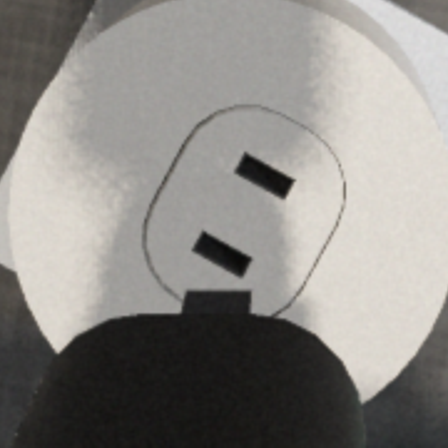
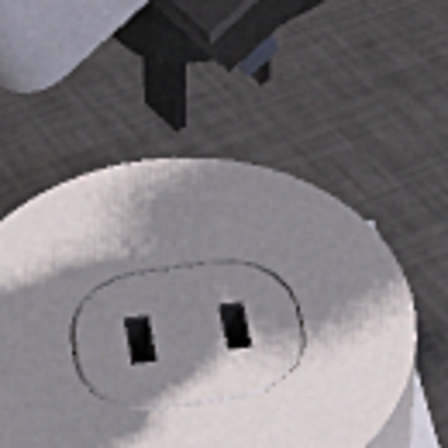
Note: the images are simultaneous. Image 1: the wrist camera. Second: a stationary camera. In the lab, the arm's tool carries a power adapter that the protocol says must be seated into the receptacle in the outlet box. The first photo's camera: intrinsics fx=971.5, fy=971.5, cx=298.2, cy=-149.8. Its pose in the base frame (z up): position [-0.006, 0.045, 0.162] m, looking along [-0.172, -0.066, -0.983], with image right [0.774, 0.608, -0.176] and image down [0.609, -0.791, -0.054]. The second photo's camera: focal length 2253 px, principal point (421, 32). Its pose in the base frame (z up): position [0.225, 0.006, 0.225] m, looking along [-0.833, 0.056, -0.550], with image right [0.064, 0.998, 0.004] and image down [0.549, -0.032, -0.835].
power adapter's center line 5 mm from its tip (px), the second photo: (207, 63)
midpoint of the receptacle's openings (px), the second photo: (187, 332)

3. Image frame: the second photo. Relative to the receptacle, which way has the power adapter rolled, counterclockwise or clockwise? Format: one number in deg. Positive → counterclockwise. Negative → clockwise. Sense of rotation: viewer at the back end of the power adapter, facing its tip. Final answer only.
28

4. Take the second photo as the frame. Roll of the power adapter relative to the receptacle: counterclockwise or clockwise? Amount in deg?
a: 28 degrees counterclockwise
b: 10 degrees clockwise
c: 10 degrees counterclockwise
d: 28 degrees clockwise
a
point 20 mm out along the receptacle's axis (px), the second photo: (182, 229)
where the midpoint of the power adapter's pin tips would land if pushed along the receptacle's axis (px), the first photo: (258, 193)
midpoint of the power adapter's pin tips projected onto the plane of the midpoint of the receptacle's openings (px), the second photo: (216, 330)
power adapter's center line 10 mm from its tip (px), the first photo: (209, 426)

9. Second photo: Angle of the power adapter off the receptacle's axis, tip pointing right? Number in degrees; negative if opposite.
-1
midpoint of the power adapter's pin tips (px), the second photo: (207, 93)

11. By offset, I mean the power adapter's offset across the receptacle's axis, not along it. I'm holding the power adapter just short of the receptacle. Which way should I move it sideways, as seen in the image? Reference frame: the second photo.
Left.
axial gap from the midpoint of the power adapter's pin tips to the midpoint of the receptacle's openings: 44 mm
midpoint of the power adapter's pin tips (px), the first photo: (219, 361)
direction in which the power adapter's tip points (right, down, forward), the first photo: [0.00, -0.02, 1.00]
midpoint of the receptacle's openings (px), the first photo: (243, 215)
